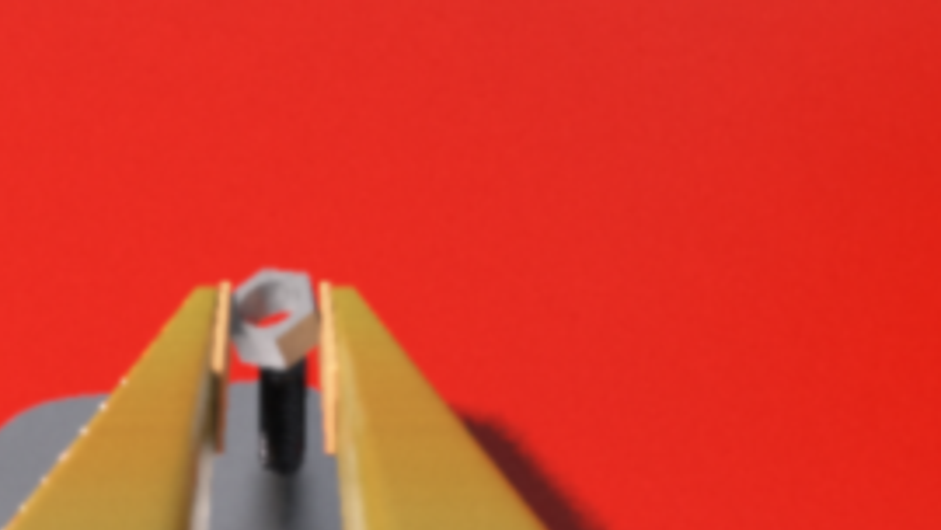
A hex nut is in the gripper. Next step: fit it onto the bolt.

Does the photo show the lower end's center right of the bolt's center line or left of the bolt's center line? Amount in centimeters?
left, 0.03 cm
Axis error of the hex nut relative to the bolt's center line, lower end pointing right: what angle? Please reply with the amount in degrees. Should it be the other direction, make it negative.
16
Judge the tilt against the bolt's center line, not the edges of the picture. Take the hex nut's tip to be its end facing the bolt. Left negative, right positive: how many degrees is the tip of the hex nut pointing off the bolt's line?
16°
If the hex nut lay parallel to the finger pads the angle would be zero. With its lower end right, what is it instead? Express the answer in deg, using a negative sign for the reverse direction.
16
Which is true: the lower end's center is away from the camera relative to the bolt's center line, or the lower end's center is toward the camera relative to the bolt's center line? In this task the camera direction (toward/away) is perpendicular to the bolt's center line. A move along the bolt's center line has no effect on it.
toward
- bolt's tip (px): [283, 360]
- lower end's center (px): [281, 334]
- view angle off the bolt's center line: 43°
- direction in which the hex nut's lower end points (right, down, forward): [0.27, 0.69, 0.67]
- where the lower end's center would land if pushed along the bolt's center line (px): [280, 369]
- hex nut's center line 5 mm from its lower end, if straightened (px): [281, 302]
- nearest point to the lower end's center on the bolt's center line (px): [283, 325]
